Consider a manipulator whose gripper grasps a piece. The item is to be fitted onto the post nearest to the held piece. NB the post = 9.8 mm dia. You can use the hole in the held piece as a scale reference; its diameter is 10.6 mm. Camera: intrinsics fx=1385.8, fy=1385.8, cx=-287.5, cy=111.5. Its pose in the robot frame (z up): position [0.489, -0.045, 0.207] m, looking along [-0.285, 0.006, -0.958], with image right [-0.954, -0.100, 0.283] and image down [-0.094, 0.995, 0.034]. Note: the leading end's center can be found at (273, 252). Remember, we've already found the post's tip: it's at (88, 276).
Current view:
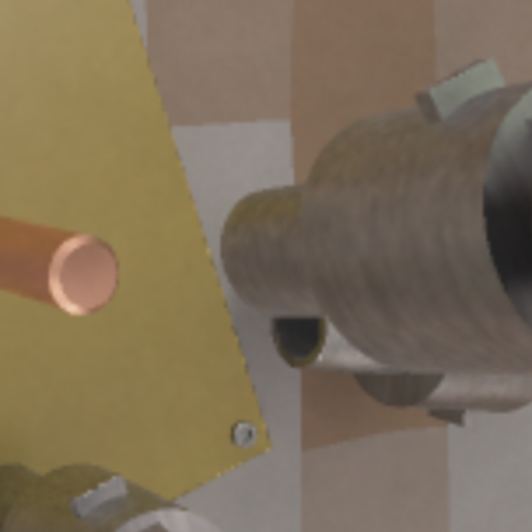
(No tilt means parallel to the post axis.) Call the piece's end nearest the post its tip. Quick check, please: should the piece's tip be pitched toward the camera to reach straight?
Yes
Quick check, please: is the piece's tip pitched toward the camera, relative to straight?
No
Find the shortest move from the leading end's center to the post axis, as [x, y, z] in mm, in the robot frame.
[10.4, 6.1, 0.0]
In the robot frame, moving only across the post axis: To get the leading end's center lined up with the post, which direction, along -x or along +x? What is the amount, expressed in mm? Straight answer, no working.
+x, 10.4 mm
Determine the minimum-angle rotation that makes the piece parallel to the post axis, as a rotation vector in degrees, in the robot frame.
[-11, -2, 0]
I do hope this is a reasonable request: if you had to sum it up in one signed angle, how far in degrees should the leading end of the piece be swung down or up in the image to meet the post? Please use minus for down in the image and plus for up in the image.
+11°
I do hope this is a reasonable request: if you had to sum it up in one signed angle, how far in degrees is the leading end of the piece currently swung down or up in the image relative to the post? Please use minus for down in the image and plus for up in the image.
-11°
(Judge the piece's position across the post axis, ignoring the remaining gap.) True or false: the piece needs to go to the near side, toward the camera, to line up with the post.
True
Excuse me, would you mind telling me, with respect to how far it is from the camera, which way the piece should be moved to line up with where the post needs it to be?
Nearer the camera
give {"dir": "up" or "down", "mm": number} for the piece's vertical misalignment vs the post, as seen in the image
{"dir": "up", "mm": 7.4}
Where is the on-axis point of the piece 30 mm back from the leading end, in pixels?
(492, 232)
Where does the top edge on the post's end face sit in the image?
(95, 244)
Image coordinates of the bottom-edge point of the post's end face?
(81, 307)
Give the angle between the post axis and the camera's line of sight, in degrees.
33°
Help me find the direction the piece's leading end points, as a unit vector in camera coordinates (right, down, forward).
[-0.27, 0.16, 0.95]
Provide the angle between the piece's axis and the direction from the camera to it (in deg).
38°
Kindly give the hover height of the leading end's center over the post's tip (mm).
19.6 mm
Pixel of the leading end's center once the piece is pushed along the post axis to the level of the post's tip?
(167, 232)
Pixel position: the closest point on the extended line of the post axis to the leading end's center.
(187, 302)
